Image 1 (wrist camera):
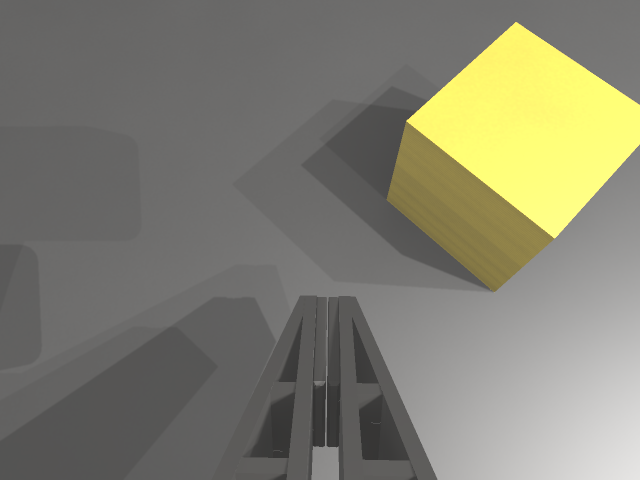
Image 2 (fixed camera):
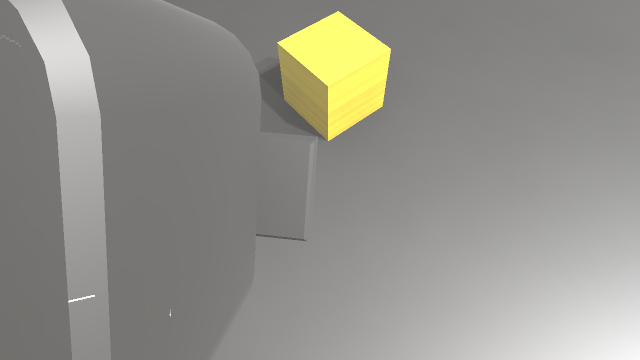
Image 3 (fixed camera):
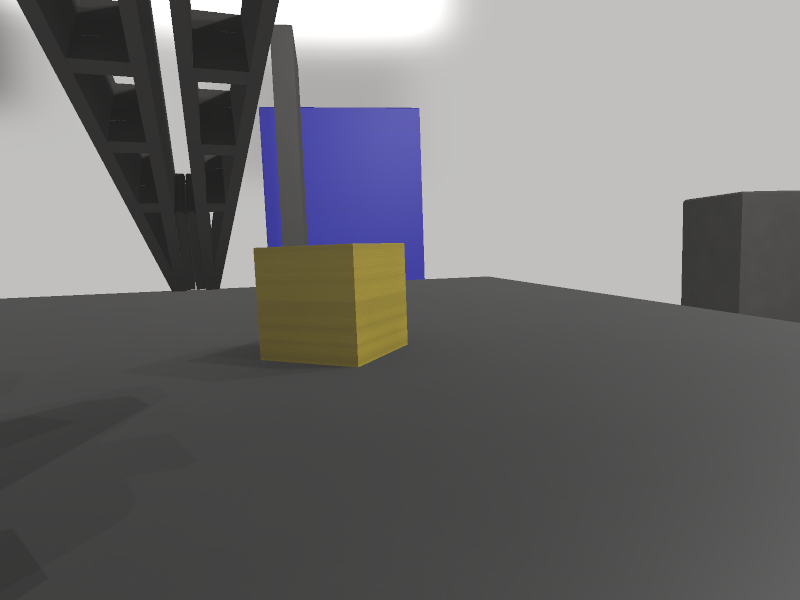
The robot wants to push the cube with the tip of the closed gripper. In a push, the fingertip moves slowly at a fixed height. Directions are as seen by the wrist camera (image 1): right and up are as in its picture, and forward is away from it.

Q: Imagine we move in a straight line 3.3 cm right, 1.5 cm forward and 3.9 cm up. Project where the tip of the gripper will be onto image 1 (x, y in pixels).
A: (484, 128)

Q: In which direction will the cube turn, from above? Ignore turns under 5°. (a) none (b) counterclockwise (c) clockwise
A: c

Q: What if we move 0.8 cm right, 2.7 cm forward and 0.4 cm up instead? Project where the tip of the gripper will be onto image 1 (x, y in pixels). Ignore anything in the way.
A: (359, 288)

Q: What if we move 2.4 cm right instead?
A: (457, 324)
